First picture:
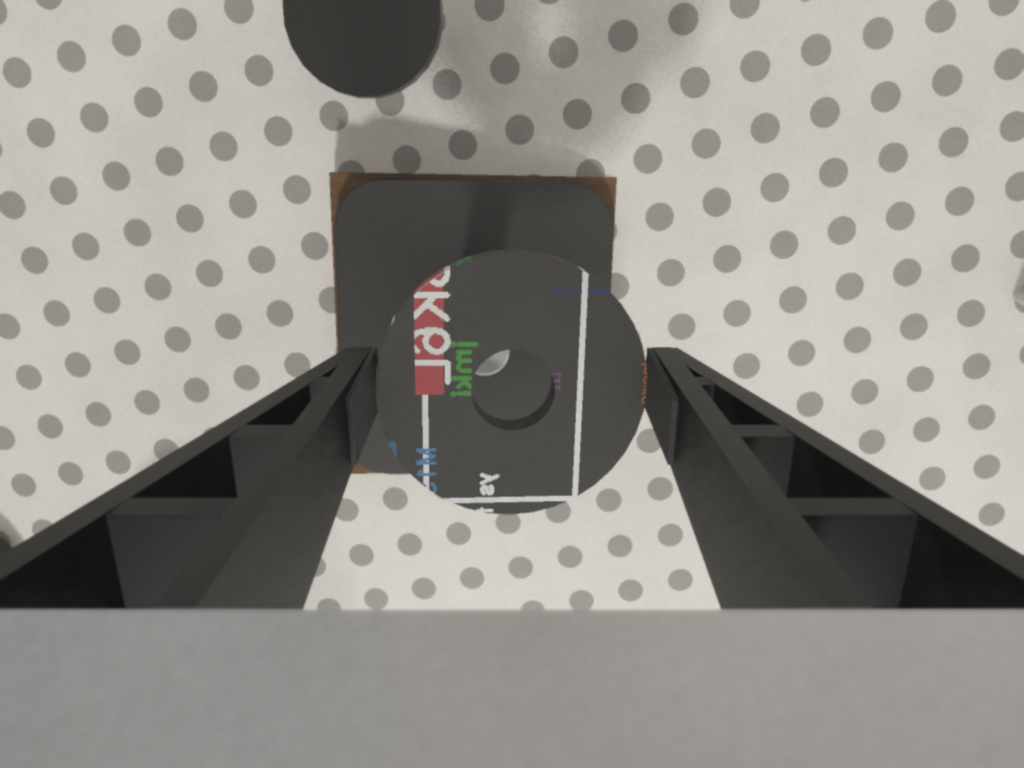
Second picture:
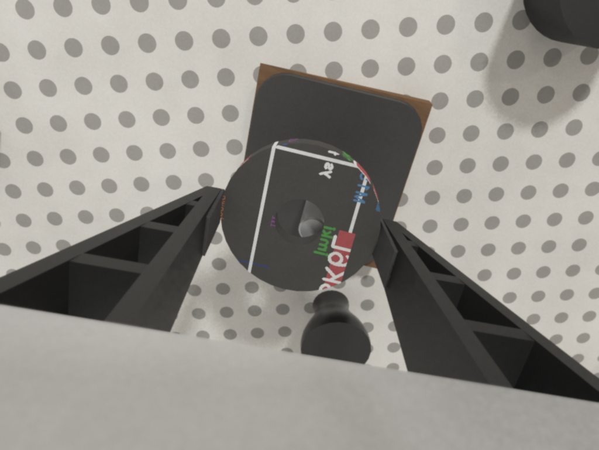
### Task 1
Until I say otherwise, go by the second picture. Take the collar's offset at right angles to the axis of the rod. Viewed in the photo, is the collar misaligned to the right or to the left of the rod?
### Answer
Left
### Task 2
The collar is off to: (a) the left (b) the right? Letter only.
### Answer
a
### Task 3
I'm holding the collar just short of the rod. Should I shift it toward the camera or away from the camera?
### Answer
I should shift it away from the camera.
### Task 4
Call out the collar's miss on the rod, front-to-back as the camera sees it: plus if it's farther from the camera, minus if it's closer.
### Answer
-5.0 mm
